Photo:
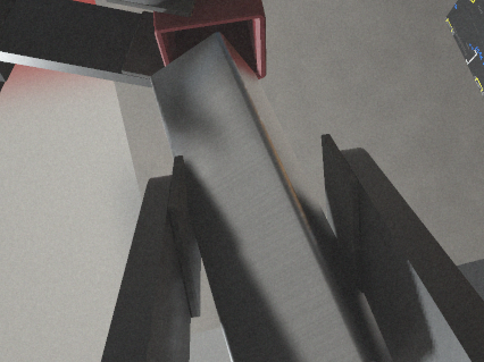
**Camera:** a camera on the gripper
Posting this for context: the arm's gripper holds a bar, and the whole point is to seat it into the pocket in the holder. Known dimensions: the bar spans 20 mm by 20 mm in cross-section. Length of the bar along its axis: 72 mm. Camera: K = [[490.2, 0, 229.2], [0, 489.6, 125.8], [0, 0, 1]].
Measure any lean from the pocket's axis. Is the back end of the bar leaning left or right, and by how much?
Right, 10°
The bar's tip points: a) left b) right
a
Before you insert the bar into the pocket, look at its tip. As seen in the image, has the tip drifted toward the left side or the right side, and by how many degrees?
The left side, 10 degrees
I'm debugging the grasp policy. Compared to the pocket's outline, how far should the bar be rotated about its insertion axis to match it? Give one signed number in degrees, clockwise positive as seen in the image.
24°
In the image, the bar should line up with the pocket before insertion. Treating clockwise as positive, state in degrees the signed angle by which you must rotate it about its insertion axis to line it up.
+24°
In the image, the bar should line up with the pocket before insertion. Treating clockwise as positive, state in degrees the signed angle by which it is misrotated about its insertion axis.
-24°
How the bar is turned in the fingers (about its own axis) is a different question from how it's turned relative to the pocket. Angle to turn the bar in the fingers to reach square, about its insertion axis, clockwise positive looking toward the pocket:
+24°
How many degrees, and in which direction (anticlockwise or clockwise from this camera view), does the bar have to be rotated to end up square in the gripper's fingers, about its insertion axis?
24°, clockwise
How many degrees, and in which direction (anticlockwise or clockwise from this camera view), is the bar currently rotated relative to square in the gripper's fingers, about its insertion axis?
24°, anticlockwise
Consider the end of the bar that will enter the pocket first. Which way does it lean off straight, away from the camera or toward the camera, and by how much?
Away from the camera, 9°
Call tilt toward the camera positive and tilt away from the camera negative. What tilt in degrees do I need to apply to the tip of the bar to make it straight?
+9°
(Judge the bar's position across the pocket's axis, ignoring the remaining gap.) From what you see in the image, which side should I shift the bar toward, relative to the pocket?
The right
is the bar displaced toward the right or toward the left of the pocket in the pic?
toward the left
